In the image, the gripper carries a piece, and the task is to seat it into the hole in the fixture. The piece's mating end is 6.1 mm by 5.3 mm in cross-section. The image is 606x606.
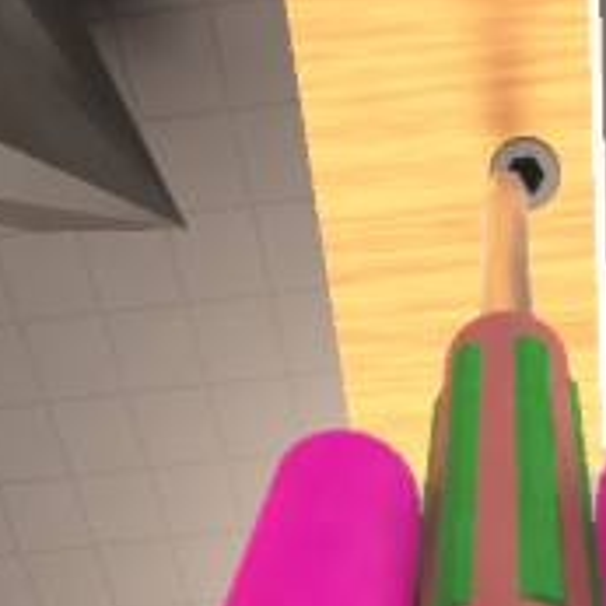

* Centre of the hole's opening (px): (524, 176)
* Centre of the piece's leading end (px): (505, 188)
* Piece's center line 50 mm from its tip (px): (506, 316)
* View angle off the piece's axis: 16°
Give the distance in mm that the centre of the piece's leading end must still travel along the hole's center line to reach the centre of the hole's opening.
Unclear when looking along the axis: roughly 0 to 16 mm. A look from the side would help.
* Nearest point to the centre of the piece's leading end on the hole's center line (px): (525, 187)
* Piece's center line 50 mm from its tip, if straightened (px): (506, 297)
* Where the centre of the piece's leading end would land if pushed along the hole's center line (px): (505, 177)
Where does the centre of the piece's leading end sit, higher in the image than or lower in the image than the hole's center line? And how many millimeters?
0 mm
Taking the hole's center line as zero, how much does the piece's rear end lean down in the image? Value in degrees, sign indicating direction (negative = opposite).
+2
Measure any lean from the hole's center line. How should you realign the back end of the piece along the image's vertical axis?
Tilt it up
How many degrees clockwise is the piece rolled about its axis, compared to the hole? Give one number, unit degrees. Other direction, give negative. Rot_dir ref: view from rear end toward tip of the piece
+4
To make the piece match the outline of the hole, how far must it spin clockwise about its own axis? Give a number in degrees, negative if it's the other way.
-4
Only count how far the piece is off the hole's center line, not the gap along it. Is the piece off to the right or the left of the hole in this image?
The left
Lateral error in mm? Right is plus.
-3 mm
